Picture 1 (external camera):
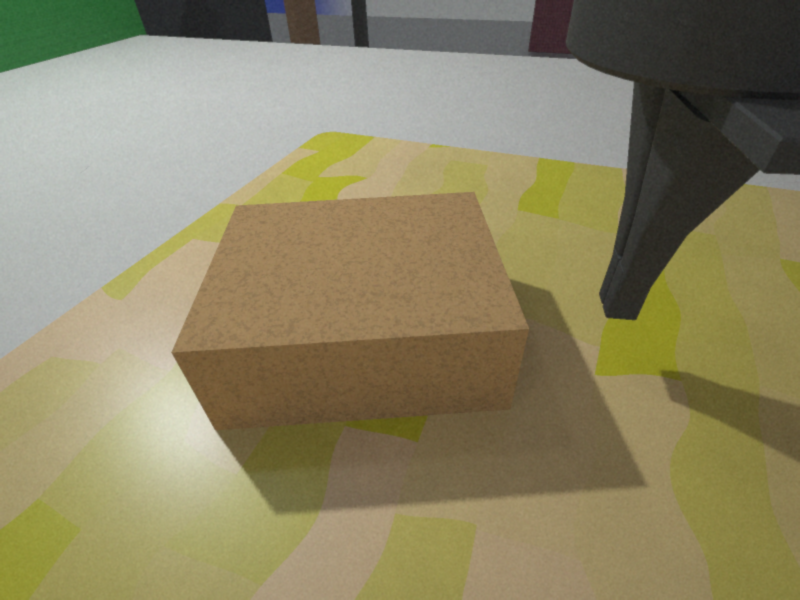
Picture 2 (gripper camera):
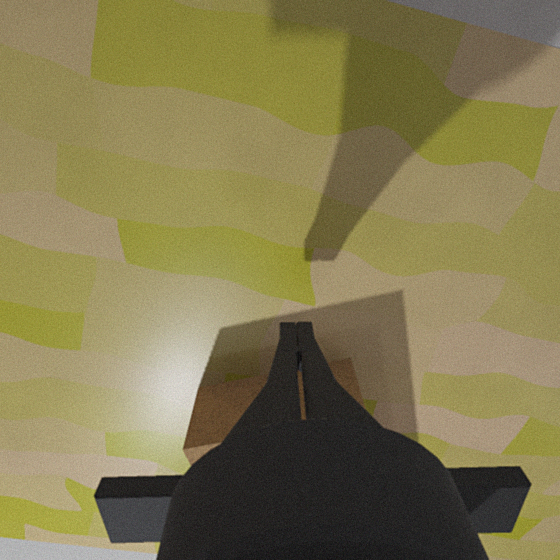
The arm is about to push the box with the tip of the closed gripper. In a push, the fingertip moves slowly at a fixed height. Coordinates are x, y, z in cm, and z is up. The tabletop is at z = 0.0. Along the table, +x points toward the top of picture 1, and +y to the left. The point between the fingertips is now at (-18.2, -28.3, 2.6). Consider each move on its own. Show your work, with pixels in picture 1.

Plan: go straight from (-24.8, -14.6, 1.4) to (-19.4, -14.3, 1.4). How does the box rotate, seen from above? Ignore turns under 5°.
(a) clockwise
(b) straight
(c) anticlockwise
Center of mass: (359, 297)
Path: (195, 508) to (237, 360)
Looking along the push, its line passes 4.6 cm left of the center of mass.
Pushing on the left turns it clockwise.
Answer: a

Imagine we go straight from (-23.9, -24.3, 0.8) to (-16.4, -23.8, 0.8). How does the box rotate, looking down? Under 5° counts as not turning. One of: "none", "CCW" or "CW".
Center of mass: (359, 297)
Path: (532, 484) to (481, 312)
Looking along the push, its line passes 5.1 cm right of the center of mass.
Pushing on the right turns it counterclockwise.
Answer: CCW

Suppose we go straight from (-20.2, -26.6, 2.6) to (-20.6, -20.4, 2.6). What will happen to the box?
Center of mass: (359, 297)
Path: (587, 350) to (402, 362)
Looking along the push, its line passes 4.0 cm left of the center of mass.
Pushing on the left turns it clockwise.
Answer: It slides, and turns clockwise by about 25° (seen from above).

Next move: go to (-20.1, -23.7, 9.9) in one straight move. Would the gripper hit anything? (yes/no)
Path of the gripper's tip: (616, 306) to (538, 132)
Height above the table: 2.6 cm to 9.9 cm
Nothing is in the way.
Answer: no

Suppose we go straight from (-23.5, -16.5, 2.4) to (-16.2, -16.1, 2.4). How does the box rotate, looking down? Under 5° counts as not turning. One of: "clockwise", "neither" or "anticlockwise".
Center of mass: (359, 297)
Path: (266, 447) to (296, 283)
Looking along the push, its line passes 2.6 cm left of the center of mass.
Pushing on the left turns it clockwise.
Answer: clockwise

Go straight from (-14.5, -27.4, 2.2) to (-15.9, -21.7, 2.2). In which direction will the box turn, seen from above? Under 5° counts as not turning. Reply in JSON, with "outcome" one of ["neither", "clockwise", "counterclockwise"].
Center of mass: (359, 297)
Path: (560, 258) to (431, 281)
Looking along the push, its line passes 0.1 cm right of the center of mass.
That leaves almost no lever to turn it.
Answer: {"outcome": "neither"}
